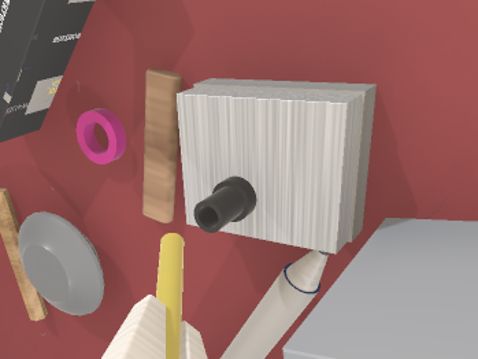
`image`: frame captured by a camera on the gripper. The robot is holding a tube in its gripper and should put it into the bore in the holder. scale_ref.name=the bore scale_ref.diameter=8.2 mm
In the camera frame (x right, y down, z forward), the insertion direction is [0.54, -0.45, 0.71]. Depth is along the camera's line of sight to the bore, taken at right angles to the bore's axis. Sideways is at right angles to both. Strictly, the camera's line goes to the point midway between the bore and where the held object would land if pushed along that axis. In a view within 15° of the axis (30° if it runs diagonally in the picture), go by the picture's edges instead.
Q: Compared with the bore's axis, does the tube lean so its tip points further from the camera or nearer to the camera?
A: further
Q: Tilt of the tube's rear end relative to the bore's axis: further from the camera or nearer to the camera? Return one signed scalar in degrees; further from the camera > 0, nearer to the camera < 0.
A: -21
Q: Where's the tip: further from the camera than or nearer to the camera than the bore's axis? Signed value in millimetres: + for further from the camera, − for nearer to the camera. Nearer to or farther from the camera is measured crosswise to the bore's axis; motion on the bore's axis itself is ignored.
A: 0
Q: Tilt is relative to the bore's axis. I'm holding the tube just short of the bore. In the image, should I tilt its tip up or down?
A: Down
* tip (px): [172, 242]
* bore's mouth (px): [208, 217]
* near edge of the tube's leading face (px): [179, 235]
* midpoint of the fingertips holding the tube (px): [167, 317]
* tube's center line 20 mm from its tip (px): [170, 281]
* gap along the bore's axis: 22 mm
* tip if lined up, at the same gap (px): [171, 242]
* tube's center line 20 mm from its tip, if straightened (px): [133, 269]
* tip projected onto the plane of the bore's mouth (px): [208, 217]
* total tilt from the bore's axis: 33°
